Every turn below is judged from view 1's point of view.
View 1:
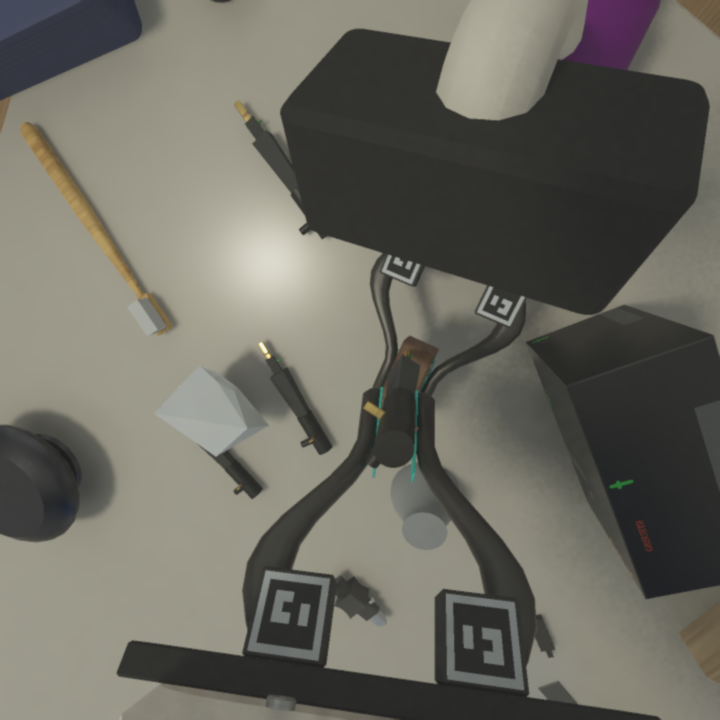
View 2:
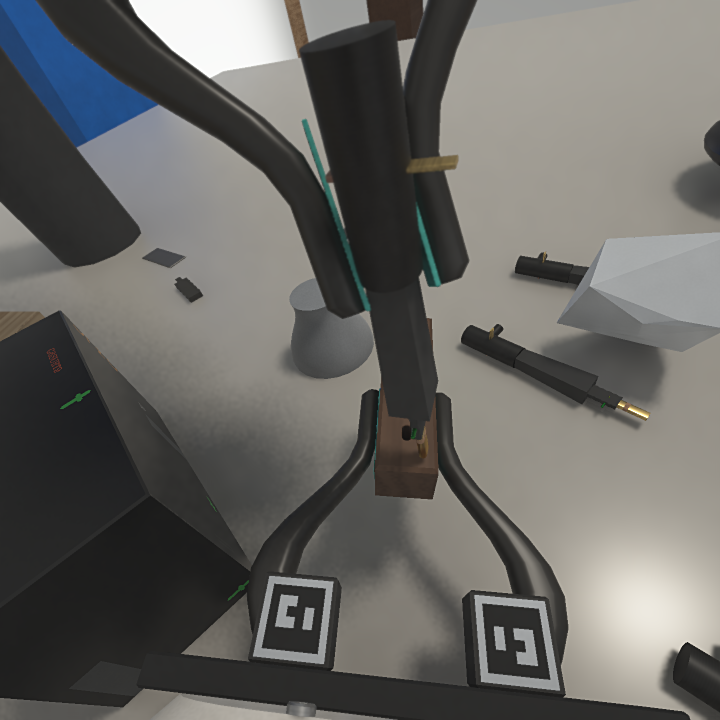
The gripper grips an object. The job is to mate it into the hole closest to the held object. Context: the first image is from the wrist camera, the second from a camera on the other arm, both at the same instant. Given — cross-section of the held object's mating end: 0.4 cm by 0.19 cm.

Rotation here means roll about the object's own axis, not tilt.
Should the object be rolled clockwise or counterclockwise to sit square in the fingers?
counterclockwise
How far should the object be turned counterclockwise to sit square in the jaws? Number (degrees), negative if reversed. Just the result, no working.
29
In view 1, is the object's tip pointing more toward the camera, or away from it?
away
